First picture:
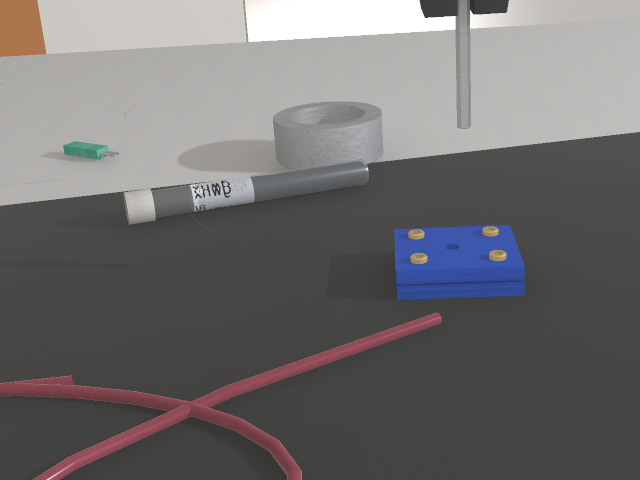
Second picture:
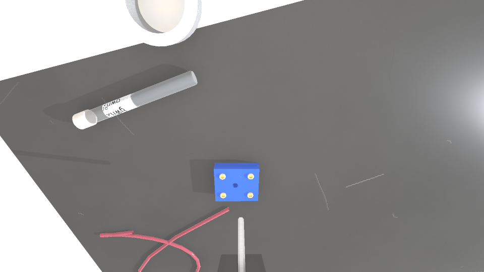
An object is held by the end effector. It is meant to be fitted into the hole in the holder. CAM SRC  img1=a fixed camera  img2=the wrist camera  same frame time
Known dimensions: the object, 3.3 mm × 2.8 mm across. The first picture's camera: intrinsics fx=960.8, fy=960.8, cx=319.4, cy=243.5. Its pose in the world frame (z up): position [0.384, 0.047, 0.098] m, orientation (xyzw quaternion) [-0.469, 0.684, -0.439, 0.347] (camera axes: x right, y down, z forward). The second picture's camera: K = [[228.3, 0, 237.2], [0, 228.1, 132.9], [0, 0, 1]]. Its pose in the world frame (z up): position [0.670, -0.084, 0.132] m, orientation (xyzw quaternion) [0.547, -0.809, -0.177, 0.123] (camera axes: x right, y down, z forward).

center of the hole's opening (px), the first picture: (451, 246)
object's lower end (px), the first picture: (464, 127)
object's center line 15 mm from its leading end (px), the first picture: (463, 63)
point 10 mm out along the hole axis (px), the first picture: (451, 208)
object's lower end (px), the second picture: (240, 219)
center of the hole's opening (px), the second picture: (235, 185)
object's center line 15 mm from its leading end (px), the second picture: (241, 242)
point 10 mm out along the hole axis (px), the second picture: (235, 195)
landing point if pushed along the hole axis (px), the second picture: (240, 185)
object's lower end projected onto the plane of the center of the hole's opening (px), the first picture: (465, 245)

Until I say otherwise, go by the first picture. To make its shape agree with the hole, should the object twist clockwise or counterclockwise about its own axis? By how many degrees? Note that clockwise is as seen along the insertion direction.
Unclear from this view: somewhere between 26° clockwise and 8° counterclockwise. I'd look again from closer, or from another side.
